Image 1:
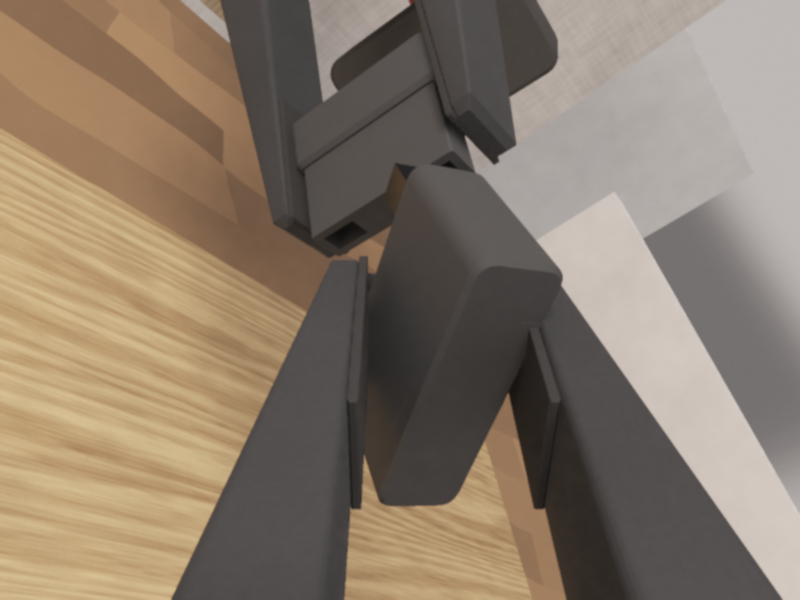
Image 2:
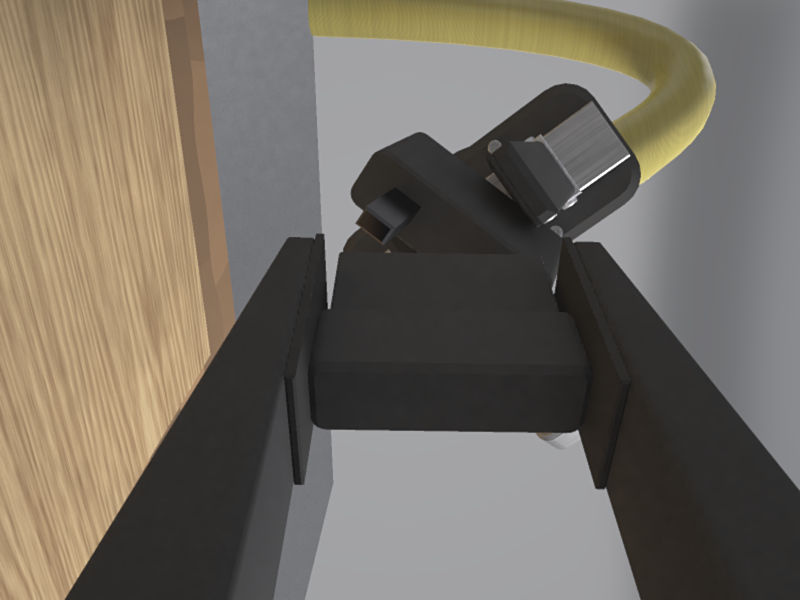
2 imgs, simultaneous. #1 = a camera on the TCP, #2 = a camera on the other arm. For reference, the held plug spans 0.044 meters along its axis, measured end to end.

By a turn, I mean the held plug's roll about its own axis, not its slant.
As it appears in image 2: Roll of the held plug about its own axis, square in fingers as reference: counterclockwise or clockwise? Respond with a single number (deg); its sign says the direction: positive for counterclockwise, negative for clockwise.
+17

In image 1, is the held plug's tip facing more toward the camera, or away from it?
away

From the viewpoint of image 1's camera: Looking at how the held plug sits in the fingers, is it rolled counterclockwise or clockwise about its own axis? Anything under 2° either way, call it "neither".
clockwise

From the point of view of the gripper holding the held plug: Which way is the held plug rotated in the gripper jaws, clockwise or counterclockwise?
clockwise

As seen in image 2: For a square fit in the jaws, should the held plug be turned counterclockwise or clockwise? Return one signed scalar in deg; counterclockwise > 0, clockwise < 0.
-17
